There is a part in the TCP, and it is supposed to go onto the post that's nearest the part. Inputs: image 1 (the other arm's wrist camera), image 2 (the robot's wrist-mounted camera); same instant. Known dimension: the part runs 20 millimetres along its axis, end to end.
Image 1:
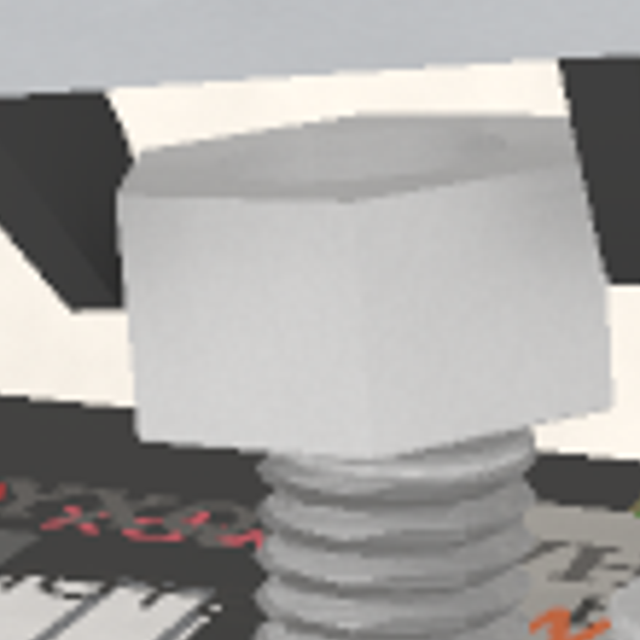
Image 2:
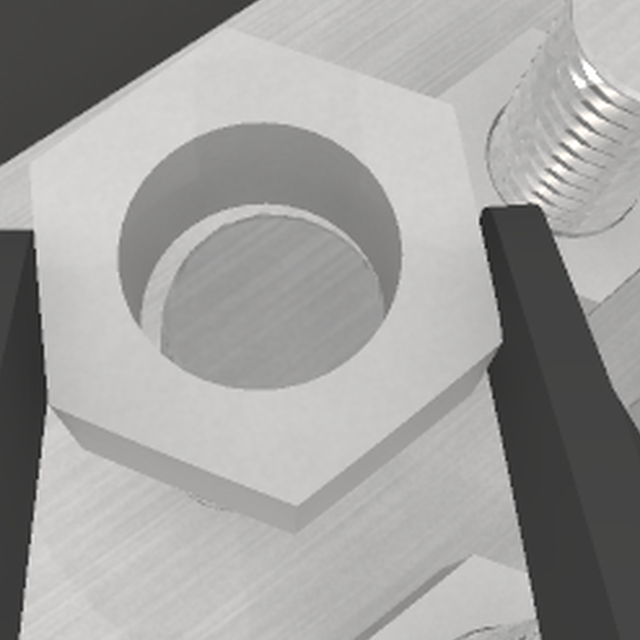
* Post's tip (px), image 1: x=398, y=423
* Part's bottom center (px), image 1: x=377, y=393
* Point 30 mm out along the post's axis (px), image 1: x=407, y=70
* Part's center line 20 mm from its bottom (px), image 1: x=359, y=158
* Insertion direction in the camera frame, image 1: [-0.01, 0.96, 0.28]
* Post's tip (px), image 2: x=277, y=317
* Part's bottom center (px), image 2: x=263, y=317
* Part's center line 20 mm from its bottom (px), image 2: x=259, y=253
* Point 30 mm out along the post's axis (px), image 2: x=312, y=215
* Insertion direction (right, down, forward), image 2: [-0.04, 0.49, 0.87]
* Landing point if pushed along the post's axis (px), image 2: x=260, y=324
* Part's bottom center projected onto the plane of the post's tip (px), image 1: x=376, y=424

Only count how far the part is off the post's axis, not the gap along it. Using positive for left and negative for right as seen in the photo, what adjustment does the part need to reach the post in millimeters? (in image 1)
-2 mm

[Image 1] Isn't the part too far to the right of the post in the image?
No
